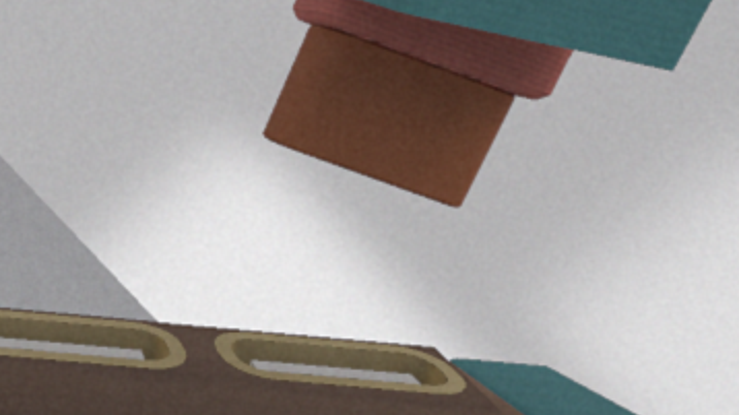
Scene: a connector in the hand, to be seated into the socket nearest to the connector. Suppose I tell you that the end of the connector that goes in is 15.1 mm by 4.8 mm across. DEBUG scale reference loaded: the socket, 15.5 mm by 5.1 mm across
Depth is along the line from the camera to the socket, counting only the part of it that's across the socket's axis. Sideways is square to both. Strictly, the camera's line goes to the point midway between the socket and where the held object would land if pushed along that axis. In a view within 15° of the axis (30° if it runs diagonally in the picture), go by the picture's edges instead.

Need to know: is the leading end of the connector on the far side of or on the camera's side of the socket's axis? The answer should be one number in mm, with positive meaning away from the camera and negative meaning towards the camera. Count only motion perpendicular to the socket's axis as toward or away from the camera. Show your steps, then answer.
Tip at (359, 172), socket at (337, 362)
Gap along the axis ≈ 13.0 mm
Pushed straight in, it lands at (318, 332)
Its miss has a component of 24.1 px away from the camera
Scale that way ≈ 5.05 px/mm
Offset = 24.1 / 5.05 = 4.8 mm
Answer: 4.8
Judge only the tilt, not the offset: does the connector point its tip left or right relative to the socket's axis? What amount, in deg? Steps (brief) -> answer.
Tip at (359, 172)
10 mm back along its center line: (420, 41)
If it were straight, that would be at (394, 35)
The difference has a component of 27.3 px right
At about 15.44 px/mm, that's 27.3 / 15.44 = 1.8 mm
Its rear end leans asin(1.8 / 10) = 10° that way, so its tip points left
Answer: 10 deg left
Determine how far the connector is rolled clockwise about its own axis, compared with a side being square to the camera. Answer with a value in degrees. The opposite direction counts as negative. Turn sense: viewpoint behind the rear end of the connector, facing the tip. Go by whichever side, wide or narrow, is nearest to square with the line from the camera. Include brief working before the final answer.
Across its tip, its midline runs from (264, 138) to (453, 206)
Square to the camera, that would run from (260, 134) to (465, 212)
So it's rolled about 23° counterclockwise
Answer: -23
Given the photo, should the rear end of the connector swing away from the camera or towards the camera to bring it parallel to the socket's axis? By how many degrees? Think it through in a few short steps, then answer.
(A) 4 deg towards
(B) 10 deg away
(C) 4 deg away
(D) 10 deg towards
If it were straight, the connector would be seen about 77° from end-on
It's seen about 87° from end-on
Its rear end leans 87 - 77 = 10° away from the camera, so its tip points towards the camera
Answer: D
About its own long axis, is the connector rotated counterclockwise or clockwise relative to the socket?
Clockwise
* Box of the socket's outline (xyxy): [231, 339, 447, 386]
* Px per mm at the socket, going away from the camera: 5.4
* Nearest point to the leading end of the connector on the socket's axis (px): (382, 193)
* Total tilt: 14 deg
